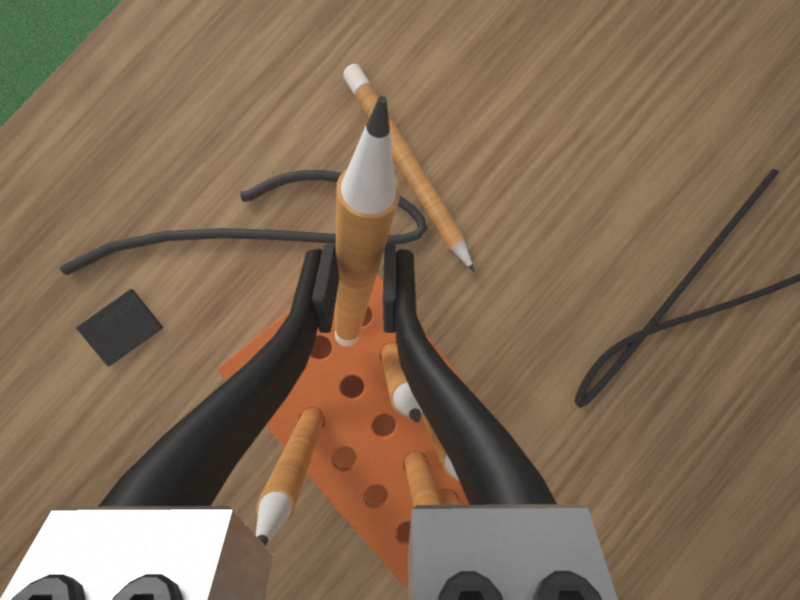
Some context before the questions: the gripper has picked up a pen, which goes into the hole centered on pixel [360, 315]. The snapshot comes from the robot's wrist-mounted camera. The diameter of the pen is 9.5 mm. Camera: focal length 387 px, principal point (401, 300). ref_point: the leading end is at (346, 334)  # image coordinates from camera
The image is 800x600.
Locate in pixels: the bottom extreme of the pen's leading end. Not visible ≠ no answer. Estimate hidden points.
(347, 344)
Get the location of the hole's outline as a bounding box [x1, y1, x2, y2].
[348, 303, 372, 327]
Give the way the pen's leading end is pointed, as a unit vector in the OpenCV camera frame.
[-0.16, 0.30, 0.94]
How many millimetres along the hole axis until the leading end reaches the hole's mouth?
Unclear when looking along the axis: roughly 0 to 14 mm. A side view would help.
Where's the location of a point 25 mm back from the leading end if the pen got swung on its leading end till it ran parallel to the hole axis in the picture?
(343, 343)
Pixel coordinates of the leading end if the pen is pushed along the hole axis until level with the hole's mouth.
(348, 332)
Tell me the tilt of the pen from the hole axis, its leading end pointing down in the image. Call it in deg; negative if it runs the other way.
19
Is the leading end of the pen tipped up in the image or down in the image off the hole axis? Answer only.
down
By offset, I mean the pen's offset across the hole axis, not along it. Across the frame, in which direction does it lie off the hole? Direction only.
left
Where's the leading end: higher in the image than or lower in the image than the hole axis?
lower
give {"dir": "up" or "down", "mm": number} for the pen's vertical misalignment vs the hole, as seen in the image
{"dir": "down", "mm": 7}
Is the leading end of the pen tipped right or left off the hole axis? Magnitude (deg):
5° left
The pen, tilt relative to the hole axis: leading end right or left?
left
